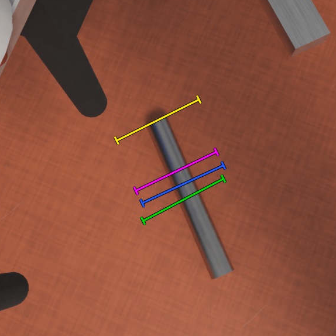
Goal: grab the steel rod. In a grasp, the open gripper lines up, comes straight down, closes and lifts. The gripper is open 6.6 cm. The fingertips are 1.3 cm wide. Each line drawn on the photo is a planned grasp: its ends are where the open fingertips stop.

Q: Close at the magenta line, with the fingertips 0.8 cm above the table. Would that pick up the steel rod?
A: Yes
